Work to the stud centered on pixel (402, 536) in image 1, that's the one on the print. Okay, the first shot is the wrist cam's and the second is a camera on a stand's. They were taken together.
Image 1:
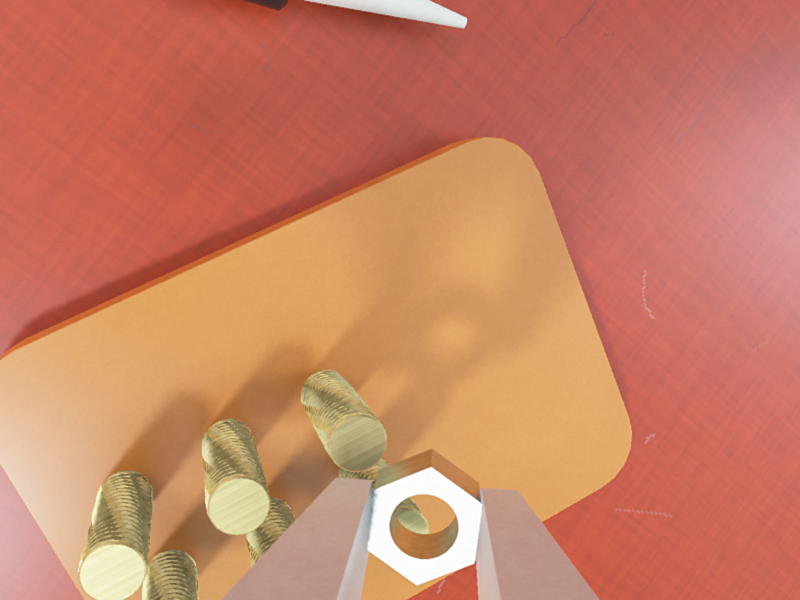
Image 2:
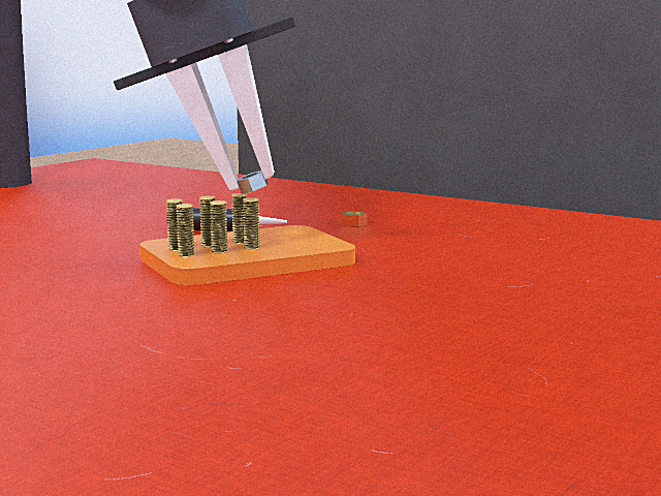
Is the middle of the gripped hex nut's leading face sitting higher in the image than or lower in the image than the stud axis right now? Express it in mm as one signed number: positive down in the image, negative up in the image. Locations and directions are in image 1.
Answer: -7.6
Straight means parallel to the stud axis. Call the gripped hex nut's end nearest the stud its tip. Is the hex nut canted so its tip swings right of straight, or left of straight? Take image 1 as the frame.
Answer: Right
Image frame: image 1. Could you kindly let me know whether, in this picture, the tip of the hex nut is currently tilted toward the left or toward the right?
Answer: The tip is tilted toward the right.
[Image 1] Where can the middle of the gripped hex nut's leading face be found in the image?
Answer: (425, 503)
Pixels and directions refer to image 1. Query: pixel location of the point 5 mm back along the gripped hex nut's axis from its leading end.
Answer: (424, 516)
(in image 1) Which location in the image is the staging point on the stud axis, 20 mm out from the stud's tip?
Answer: (441, 599)
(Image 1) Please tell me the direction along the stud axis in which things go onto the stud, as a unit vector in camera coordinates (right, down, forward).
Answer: [-0.27, -0.15, 0.95]
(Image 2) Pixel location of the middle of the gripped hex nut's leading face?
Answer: (255, 188)
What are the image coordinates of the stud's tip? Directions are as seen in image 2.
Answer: (250, 199)
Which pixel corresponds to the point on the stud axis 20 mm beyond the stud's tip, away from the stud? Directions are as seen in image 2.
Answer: (250, 165)
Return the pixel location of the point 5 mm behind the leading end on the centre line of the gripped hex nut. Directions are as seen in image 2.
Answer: (252, 181)
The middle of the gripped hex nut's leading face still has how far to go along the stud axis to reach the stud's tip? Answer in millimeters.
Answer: 4.9 mm
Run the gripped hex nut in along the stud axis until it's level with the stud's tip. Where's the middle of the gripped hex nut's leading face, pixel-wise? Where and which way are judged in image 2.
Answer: (255, 196)
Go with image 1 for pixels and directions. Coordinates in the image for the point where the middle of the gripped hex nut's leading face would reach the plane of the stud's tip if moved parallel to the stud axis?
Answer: (416, 491)
